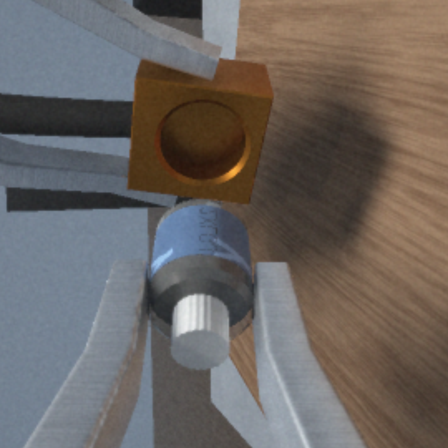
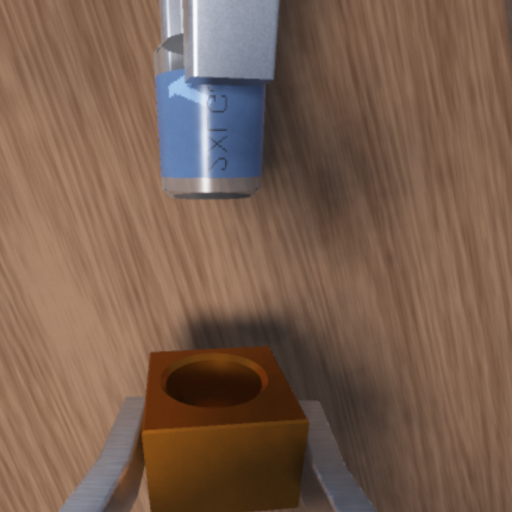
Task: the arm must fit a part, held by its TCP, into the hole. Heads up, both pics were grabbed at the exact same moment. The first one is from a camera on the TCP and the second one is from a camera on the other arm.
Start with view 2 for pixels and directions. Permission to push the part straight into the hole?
Yes. It's lined up and straight, so push it straight in.

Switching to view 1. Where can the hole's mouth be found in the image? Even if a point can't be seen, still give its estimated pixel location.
(202, 145)

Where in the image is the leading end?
(202, 234)

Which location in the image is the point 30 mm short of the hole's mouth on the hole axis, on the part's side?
(201, 182)

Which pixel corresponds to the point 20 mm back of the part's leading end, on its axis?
(201, 276)

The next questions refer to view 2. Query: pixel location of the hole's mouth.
(213, 377)

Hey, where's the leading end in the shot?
(211, 195)

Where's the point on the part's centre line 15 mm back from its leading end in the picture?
(211, 137)

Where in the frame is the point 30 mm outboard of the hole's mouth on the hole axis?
(213, 298)

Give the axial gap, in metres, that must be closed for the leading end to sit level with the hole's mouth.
0.0616 m

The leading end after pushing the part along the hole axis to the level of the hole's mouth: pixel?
(213, 376)

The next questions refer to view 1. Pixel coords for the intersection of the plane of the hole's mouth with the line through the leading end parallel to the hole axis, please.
(203, 144)
